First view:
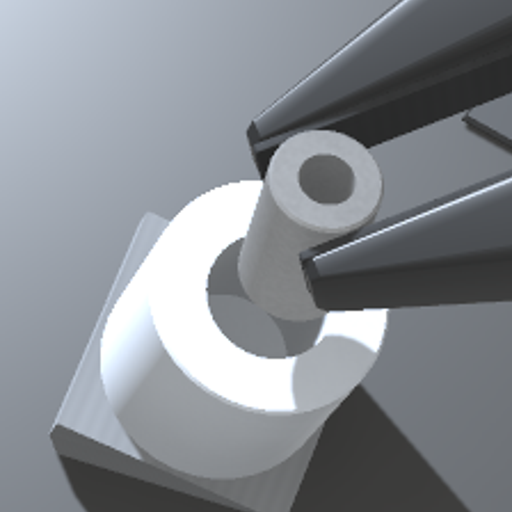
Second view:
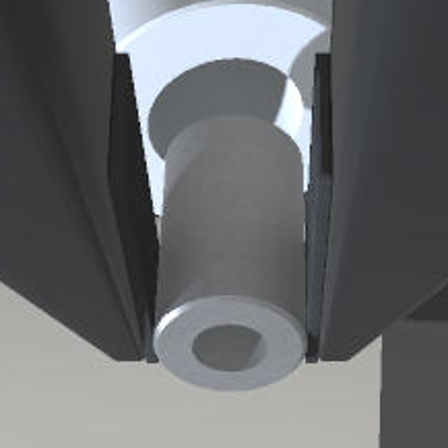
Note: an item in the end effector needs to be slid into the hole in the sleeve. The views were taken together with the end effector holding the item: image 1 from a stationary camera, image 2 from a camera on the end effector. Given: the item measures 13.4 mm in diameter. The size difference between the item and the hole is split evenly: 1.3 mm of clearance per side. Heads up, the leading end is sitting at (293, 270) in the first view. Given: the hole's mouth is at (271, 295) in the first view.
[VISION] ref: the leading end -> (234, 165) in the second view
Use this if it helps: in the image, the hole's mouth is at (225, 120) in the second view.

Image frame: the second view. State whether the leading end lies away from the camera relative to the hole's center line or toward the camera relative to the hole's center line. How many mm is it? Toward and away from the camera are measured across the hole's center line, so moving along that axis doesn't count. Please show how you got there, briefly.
The second view: leading end at (234, 165), hole at (225, 120)
The first view: leading end at (293, 270), hole at (271, 295)
Let g be the gap along the axis, d the offset away from the second view's camera, and s the offset to the right in the second view
s ≈ -0.2 mm
In the second view it looks 4.5 mm out along the axis: 0.68 g + 0.74 d = 4.5
In the first view it looks 4.0 mm out along the axis: 0.38 g - 0.83 d - 0.41 s = 4.0
Solving: g = 7.8 mm, d = -1.1 mm
So: Toward, 1.1 mm
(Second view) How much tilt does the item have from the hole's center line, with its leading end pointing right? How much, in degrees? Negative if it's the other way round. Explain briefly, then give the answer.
Leading end at (234, 165)
20 mm back along its center line: (230, 326)
If it were straight, that would be at (271, 321)
The difference has a component of 40.6 px left
At about 11.41 px/mm, that's 40.6 / 11.41 = 3.6 mm
Its rear end leans asin(3.6 / 20) = 10° that way, so its leading end points right
So: 10
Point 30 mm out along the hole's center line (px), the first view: (333, 216)
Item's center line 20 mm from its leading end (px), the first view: (323, 189)
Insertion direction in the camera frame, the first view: [-0.35, 0.25, 0.90]
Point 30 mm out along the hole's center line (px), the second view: (280, 348)
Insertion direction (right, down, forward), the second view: [-0.18, -0.74, 0.65]
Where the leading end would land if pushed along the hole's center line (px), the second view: (221, 112)
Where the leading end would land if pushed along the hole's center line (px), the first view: (278, 290)
